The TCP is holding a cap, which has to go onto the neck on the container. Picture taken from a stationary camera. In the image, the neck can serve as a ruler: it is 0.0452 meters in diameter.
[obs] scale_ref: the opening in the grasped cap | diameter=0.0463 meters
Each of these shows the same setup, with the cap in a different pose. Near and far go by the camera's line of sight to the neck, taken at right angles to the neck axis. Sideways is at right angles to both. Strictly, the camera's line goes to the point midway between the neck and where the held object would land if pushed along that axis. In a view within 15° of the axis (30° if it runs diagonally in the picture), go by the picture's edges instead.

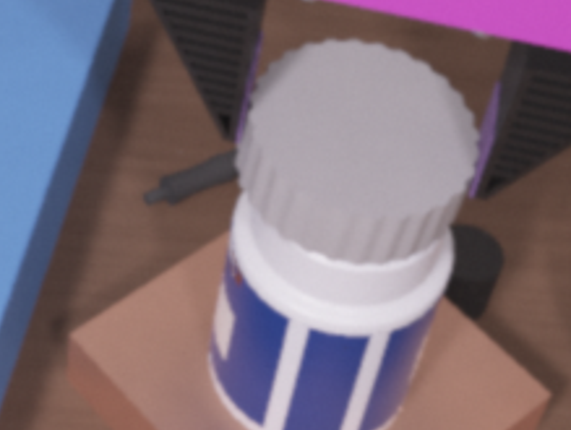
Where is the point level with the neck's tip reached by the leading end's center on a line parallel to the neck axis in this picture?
[340, 198]

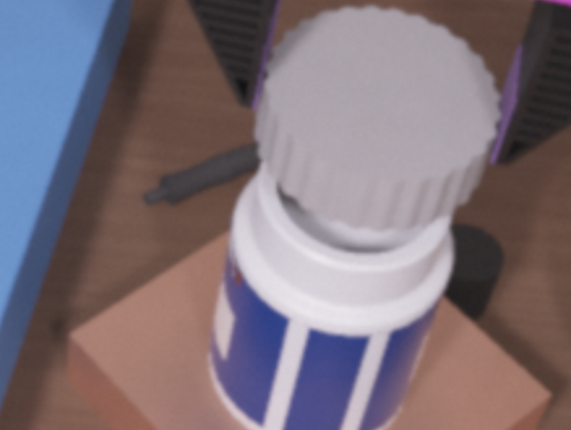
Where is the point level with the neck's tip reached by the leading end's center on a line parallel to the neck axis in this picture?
[355, 189]

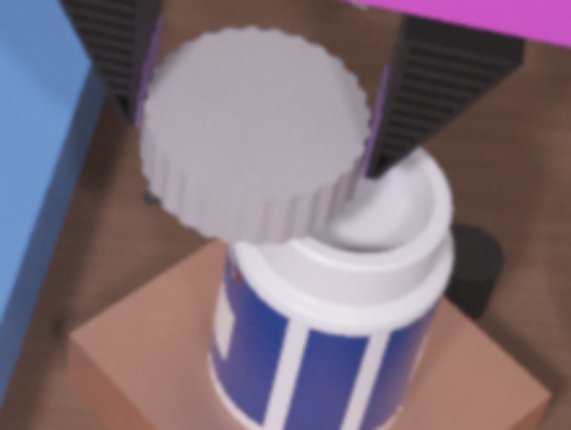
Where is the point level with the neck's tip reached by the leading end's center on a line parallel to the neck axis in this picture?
[247, 166]

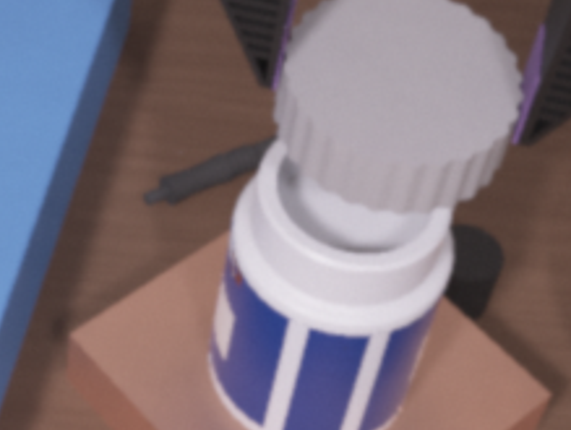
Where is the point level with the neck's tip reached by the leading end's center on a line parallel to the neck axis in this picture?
[370, 186]

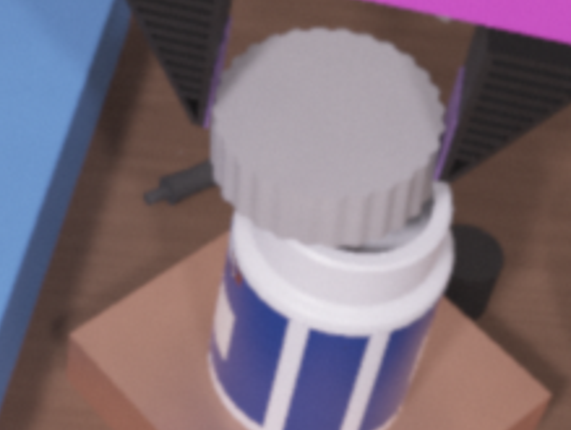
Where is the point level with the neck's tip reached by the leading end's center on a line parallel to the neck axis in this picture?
[316, 182]

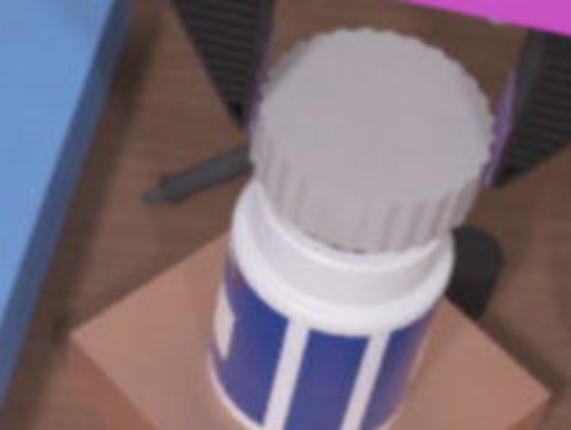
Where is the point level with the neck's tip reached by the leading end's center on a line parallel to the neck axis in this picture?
[353, 198]

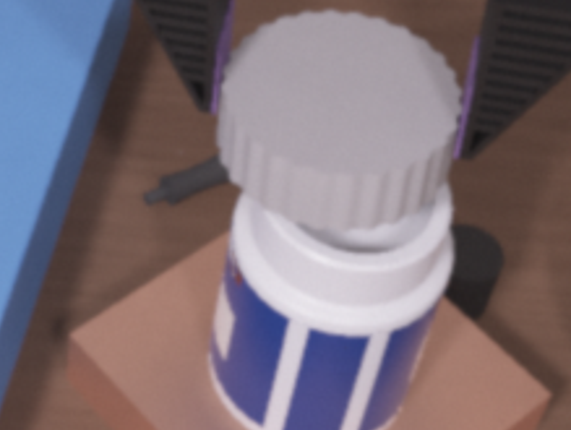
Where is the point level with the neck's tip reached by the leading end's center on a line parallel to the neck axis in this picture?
[318, 204]

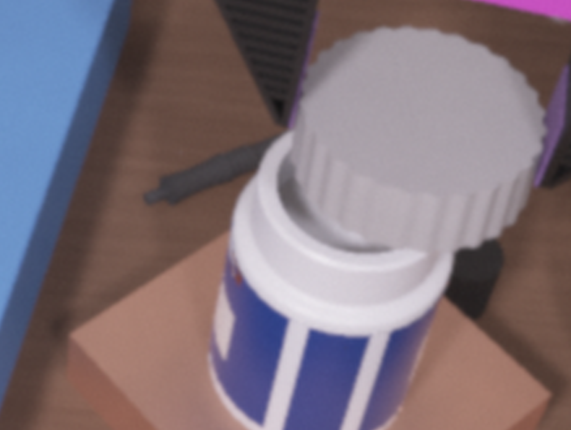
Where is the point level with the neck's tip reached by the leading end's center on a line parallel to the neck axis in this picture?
[388, 232]
